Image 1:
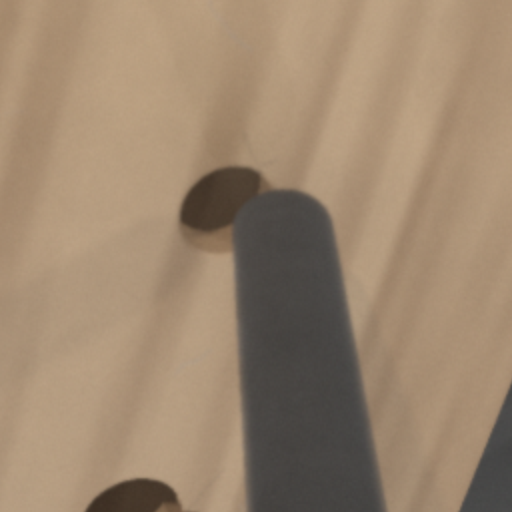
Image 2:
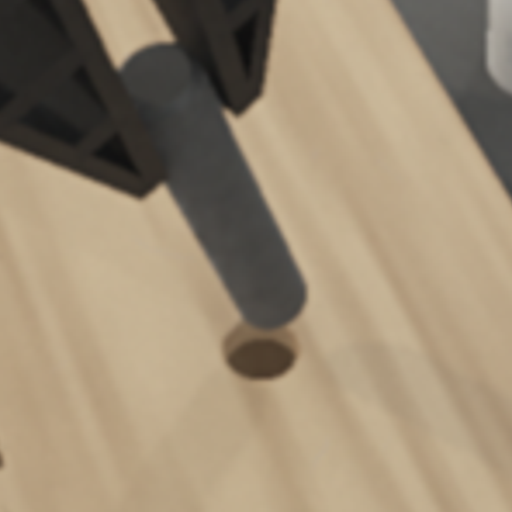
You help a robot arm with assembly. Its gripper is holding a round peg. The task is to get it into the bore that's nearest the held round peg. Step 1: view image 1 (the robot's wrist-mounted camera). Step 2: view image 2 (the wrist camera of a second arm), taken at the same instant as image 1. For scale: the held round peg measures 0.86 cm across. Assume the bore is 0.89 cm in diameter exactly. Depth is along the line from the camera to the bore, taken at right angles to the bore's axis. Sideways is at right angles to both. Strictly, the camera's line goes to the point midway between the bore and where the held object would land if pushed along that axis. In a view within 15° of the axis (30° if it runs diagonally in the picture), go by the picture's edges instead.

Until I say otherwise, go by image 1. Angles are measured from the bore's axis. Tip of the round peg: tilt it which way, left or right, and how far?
14° to the left
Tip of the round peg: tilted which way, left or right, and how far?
14° to the right
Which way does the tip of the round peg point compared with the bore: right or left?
Right
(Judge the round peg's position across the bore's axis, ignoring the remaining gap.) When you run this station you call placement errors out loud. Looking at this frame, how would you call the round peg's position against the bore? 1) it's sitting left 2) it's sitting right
2
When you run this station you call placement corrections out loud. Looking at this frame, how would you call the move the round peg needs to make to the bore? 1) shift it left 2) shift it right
1
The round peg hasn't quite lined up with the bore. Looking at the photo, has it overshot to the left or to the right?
It has overshot to the right.
